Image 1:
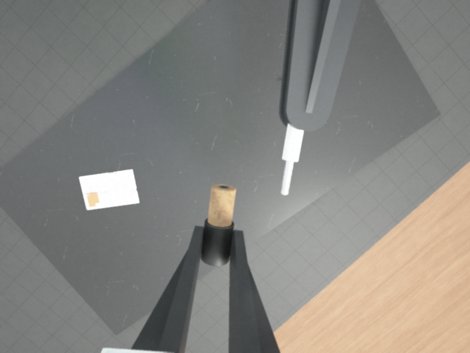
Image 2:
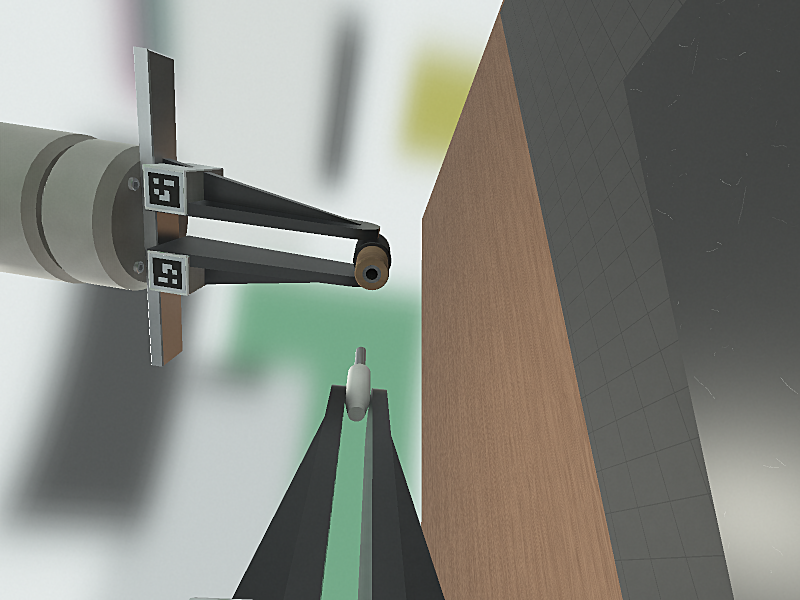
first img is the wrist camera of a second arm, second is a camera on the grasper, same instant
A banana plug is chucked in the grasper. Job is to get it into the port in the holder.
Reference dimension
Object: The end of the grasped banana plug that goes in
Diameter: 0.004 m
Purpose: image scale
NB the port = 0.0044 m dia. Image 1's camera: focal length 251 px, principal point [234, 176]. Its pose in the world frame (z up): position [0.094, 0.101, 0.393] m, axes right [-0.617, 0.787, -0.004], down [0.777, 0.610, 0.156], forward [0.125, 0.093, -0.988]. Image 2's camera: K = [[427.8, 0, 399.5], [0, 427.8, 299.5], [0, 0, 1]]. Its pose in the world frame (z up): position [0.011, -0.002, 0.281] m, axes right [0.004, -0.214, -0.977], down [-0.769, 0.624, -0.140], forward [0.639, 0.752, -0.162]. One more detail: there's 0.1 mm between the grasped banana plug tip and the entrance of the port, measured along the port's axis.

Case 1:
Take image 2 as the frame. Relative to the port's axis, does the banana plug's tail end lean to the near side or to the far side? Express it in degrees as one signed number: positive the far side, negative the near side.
0

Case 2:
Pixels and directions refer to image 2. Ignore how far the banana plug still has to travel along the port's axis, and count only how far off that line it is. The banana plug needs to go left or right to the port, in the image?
Right

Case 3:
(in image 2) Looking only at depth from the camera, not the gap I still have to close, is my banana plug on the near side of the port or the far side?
It's on the far side.

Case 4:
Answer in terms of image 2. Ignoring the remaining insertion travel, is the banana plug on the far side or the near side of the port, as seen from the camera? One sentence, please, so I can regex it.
It is on the far side.
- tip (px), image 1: [283, 194]
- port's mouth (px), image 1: [223, 187]
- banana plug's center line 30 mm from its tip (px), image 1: [294, 135]
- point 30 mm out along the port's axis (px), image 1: [231, 127]
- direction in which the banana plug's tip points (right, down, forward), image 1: [-0.13, 0.97, 0.21]
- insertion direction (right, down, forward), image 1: [-0.13, 0.97, 0.21]
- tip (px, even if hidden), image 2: [361, 350]
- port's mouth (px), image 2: [371, 274]
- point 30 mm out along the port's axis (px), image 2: [370, 302]
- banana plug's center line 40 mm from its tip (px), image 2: [356, 410]
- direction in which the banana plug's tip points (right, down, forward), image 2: [-0.05, -0.34, 0.94]
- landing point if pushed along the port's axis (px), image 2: [361, 350]
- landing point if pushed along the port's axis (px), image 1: [283, 194]
